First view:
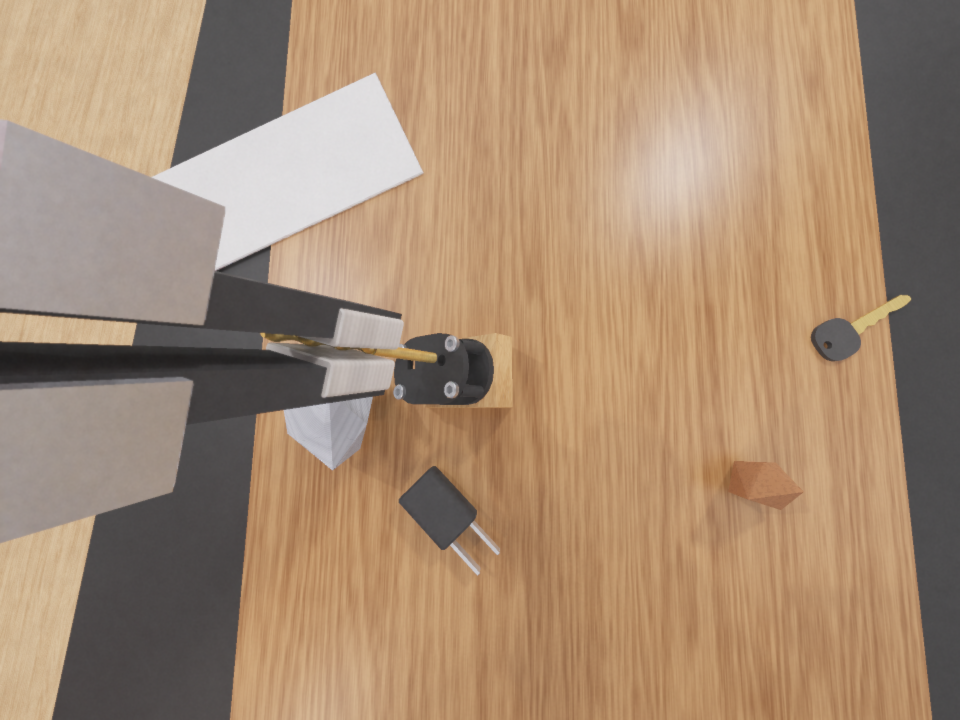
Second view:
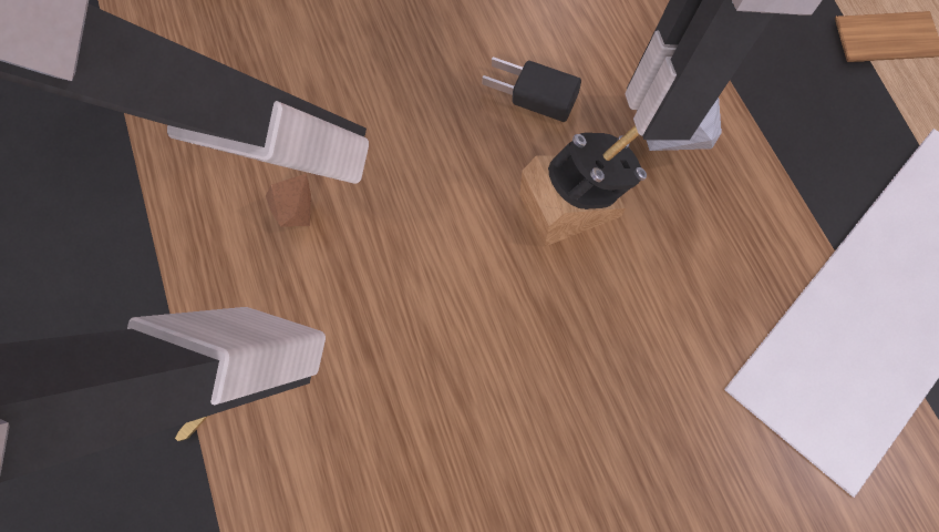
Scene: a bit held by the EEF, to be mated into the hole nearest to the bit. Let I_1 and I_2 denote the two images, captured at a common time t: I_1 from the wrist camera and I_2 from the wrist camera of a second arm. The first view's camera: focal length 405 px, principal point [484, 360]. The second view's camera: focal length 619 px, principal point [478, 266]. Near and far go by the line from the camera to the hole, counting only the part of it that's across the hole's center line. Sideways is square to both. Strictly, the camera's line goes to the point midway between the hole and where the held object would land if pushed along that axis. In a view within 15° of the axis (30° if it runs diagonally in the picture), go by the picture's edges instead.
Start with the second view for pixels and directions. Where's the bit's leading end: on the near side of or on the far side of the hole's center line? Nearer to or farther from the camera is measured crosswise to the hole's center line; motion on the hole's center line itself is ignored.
near side
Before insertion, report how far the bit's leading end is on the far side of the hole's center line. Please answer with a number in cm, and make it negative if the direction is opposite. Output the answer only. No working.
-0.2
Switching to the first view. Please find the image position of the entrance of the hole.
[441, 360]
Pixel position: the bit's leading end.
[434, 358]
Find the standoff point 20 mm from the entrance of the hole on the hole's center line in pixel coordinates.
[402, 355]
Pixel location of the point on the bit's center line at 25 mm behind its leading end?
[381, 350]
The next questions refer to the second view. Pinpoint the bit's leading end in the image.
[606, 157]
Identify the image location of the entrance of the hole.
[599, 164]
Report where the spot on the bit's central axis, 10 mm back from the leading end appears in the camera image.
[621, 143]
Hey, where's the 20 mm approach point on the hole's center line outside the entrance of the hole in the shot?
[631, 136]
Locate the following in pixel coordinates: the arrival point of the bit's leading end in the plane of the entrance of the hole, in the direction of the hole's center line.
[597, 164]
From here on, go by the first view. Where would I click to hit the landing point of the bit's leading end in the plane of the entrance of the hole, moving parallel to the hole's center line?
[444, 359]
